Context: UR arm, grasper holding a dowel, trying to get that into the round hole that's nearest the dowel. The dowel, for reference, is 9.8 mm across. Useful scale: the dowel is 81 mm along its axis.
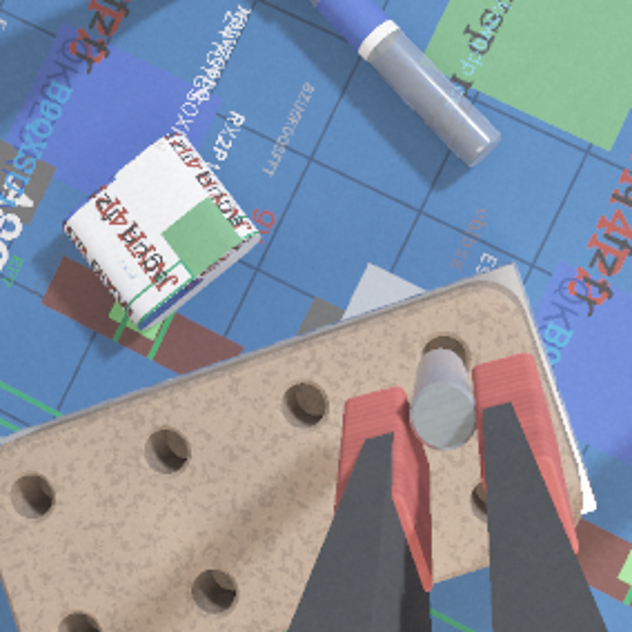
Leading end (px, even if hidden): (440, 372)
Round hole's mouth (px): (443, 359)
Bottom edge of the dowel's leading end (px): (440, 394)
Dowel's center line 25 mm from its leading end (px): (441, 383)
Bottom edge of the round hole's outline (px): (443, 382)
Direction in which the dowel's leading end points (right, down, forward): [0.02, 0.02, 1.00]
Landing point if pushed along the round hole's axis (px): (451, 356)
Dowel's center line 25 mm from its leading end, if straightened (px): (430, 389)
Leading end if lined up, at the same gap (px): (432, 375)
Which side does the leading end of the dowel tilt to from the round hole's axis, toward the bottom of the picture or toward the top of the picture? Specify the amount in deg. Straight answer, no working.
2.7° down
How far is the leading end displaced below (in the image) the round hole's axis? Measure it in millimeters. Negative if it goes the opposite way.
-1
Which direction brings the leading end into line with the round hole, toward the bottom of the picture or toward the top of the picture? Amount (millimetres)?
1 mm down
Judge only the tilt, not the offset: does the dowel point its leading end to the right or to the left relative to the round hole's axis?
Left
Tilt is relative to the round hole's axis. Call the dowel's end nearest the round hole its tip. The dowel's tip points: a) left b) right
a
